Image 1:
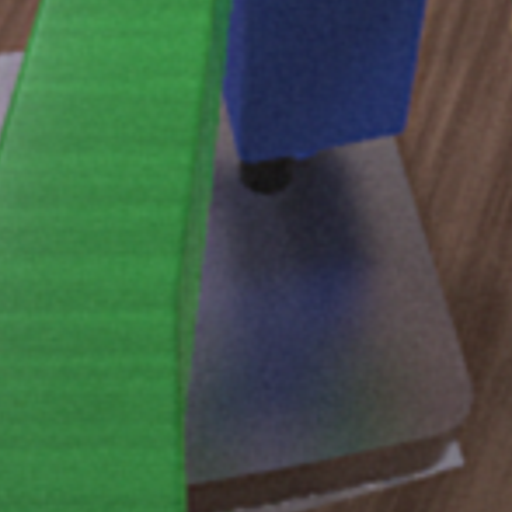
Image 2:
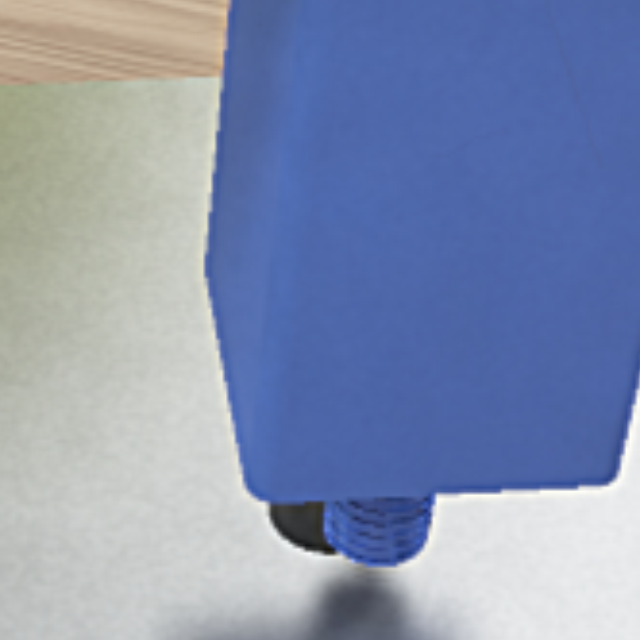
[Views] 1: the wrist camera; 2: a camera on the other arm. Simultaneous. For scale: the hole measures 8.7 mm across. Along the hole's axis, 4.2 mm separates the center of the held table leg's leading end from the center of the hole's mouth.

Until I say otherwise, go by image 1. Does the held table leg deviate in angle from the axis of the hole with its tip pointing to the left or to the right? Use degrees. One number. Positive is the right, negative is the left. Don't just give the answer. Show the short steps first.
Tip at [299, 137]
30 mm back along its center line: [310, 27]
If it were straight, that would be at [311, 26]
The difference has a component of 1.7 px to the left
At about 7.18 px/mm, that's 1.7 / 7.18 = 0.2 mm
Its back end leans asin(0.2 / 30) = 0° that way
=> 0

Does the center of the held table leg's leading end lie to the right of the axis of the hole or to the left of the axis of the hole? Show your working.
Tip at [299, 137], hole at [265, 170]
Gap along the axis ≈ 4.2 mm
Pushed straight in, it lands at [298, 151]
Its miss has a component of 30.2 px to the right
Scale that way ≈ 6.35 px/mm
Offset = 30.2 / 6.35 = 4.8 mm
=> right

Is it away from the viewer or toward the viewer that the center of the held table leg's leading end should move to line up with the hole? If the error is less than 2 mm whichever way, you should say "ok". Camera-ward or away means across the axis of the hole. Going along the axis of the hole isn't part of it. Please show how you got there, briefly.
Image 1: tip at [299, 137], hole at [265, 170]
Image 2: tip at [375, 529], hole at [324, 511]
Let g be the gap along the axis, d the offset away from image 1's camera, and s the offset to the right in image 1
s ≈ 4.8 mm
In image 1 it looks 5.5 mm out along the axis: 0.5 g + 0.87 d - 0.02 s = 5.5
In image 2 it looks -0.8 mm out along the axis: 0.68 g - 0.03 d - 0.74 s = -0.8
Solving: g = 4.2 mm, d = 4.0 mm
=> toward
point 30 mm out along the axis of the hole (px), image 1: [274, 64]
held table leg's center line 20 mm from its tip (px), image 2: [407, 330]
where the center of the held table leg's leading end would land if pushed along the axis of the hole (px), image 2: [369, 567]
